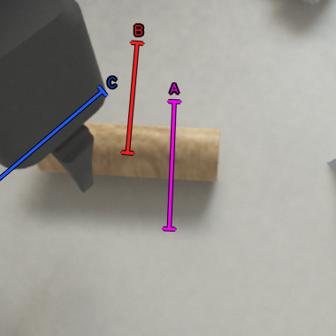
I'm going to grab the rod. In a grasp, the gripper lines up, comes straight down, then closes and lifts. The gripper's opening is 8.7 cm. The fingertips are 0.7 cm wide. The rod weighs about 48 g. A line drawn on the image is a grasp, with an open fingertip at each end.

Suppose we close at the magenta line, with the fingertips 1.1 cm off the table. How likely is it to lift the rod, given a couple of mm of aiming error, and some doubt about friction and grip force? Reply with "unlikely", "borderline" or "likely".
likely
